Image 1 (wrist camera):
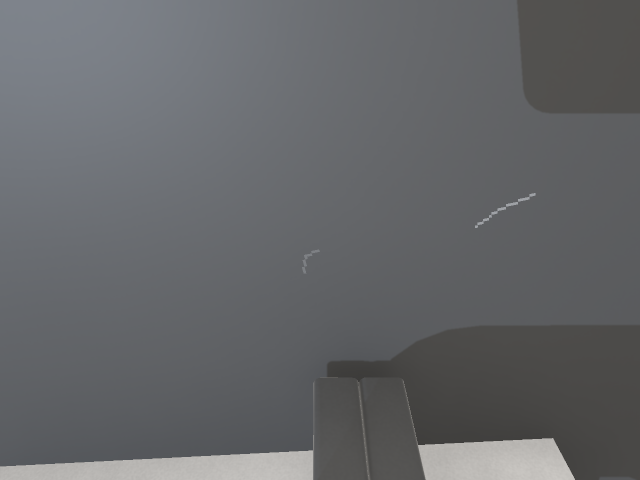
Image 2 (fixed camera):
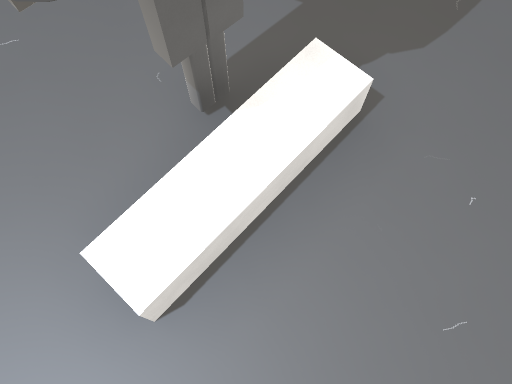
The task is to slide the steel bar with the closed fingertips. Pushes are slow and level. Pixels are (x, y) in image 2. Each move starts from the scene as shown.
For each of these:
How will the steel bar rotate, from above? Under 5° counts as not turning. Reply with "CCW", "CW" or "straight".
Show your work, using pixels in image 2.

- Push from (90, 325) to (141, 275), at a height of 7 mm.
Center of mass: (239, 172)
The line of the push goes through the center of mass.
That leaves almost no lever to turn it.
Answer: straight

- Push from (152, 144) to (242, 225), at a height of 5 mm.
Center of mass: (239, 172)
Looking along the push, its line passes 18 mm right of the center of mass.
Pushing on the right turns it counterclockwise.
Answer: CCW

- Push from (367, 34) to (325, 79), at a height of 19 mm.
Center of mass: (239, 172)
Looking along the push, its line passes 1 mm left of the center of mass.
That leaves almost no lever to turn it.
Answer: straight

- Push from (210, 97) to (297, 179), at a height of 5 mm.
Center of mass: (239, 172)
Looking along the push, its line passes 23 mm left of the center of mass.
Pushing on the left turns it clockwise.
Answer: CW

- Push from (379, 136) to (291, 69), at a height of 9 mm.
Center of mass: (239, 172)
Looking along the push, its line passes 71 mm right of the center of mass.
Pushing on the right turns it counterclockwise.
Answer: CCW

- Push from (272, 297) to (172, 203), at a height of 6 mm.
Center of mass: (239, 172)
Looking along the push, its line passes 35 mm left of the center of mass.
Pushing on the left turns it clockwise.
Answer: CW
